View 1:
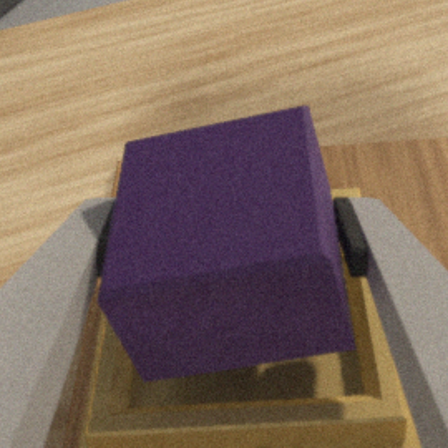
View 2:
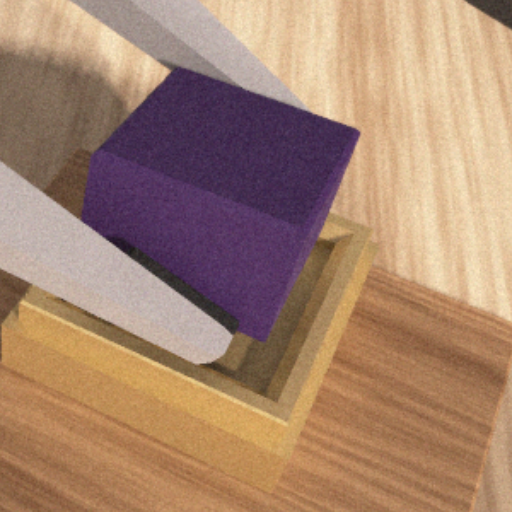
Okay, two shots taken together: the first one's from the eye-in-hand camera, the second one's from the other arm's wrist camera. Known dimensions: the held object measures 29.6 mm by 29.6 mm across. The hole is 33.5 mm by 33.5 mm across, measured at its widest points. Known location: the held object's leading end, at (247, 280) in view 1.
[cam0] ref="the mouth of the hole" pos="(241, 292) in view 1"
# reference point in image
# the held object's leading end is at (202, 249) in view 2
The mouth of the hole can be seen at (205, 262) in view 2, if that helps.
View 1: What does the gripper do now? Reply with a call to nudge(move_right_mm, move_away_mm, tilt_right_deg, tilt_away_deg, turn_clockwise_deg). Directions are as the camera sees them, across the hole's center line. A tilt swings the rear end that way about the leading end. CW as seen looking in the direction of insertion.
nudge(-1.1, 0.9, 9, 0, 0)

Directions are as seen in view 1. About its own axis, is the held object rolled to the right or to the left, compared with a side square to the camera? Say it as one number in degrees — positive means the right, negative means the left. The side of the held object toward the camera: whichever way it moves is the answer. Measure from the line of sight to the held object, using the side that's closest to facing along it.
-16.3

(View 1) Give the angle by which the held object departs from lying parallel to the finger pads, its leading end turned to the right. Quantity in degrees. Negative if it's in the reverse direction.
14.8
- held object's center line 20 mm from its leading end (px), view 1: (211, 189)
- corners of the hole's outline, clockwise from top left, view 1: (146, 219), (336, 207), (365, 387), (123, 400)
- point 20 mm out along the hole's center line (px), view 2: (230, 170)
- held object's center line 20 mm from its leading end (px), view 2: (234, 139)
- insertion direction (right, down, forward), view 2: [-0.05, 0.61, 0.79]
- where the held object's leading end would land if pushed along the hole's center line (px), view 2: (198, 265)
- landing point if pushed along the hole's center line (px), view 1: (249, 296)
